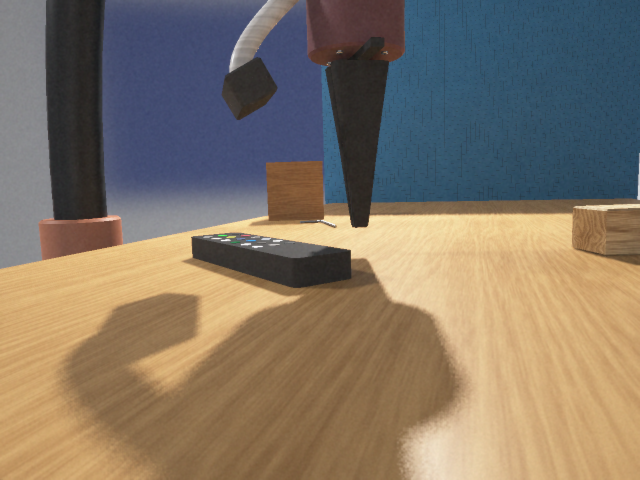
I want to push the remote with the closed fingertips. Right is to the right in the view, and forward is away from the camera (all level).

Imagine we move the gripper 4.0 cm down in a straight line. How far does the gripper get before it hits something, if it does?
About 2.1 cm
